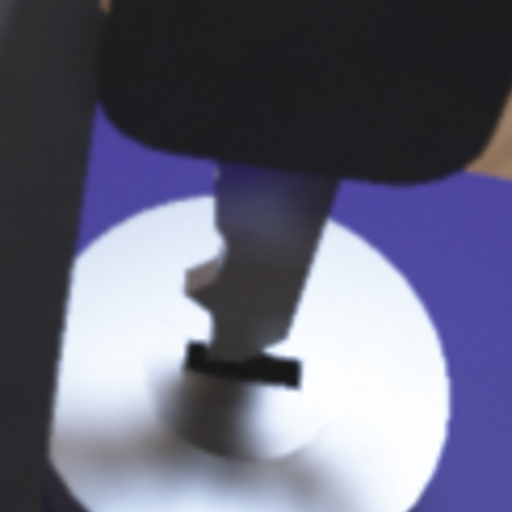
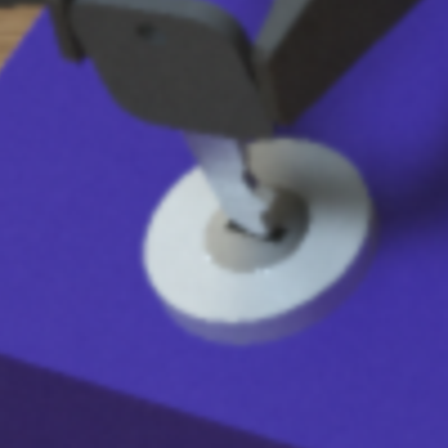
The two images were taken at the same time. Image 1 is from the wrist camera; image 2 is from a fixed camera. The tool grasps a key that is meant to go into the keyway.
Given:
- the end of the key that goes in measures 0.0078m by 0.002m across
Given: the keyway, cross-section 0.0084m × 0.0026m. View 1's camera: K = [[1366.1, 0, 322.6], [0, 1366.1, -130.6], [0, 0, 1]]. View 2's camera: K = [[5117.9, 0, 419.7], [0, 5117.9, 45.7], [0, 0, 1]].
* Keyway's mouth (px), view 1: (243, 365)
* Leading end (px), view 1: (223, 347)
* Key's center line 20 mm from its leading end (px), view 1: (280, 153)
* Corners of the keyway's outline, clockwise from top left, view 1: (186, 338), (305, 359), (301, 392), (180, 370)
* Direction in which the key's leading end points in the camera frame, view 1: [-0.21, 0.79, 0.58]
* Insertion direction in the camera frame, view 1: [-0.17, 0.78, 0.60]
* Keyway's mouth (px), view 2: (256, 229)
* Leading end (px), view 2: (263, 228)
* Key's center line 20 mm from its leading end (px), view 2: (209, 125)
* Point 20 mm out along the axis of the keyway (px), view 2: (209, 124)
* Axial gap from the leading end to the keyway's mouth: 1.1 mm
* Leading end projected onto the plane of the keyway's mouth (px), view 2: (266, 234)
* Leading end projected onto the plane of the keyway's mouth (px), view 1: (221, 356)

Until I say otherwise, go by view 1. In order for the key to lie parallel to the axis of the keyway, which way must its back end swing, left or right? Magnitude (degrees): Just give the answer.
2° left

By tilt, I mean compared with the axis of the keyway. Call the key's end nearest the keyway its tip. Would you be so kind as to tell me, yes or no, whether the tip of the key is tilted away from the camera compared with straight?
No

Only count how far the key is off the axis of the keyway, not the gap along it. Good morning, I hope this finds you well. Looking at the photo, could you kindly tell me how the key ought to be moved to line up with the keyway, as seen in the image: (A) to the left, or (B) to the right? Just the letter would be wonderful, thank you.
B

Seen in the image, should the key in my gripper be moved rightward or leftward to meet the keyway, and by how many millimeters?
Rightward, 1.6 mm

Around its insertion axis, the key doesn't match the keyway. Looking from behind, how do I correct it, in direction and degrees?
Clockwise by 5°

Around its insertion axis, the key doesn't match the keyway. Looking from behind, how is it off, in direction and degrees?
Counter-clockwise by 5°

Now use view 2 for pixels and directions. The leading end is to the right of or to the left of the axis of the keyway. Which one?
Right
